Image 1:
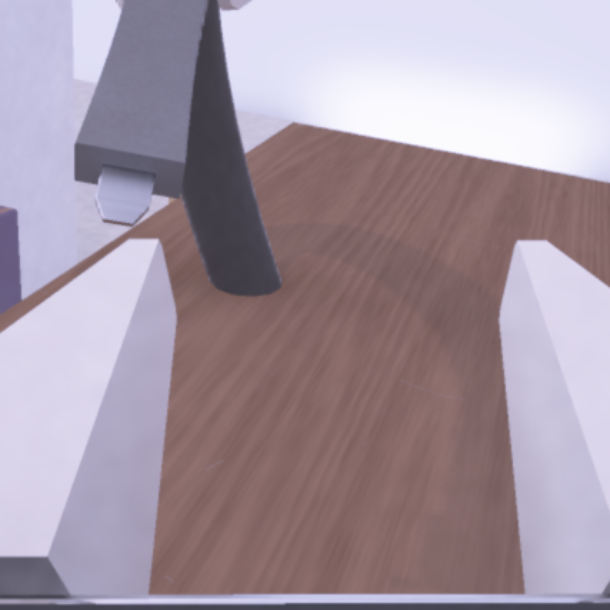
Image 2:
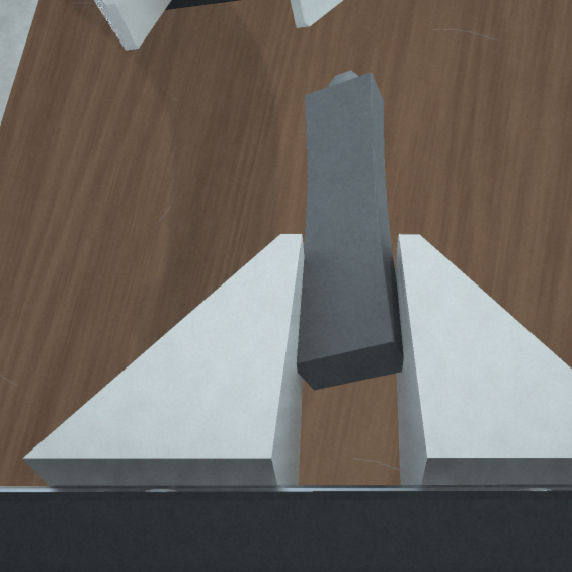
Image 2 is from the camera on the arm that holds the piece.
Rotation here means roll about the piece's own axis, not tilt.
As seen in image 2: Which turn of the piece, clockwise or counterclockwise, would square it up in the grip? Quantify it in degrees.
21° clockwise
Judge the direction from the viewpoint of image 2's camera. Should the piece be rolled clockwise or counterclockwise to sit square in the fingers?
Clockwise
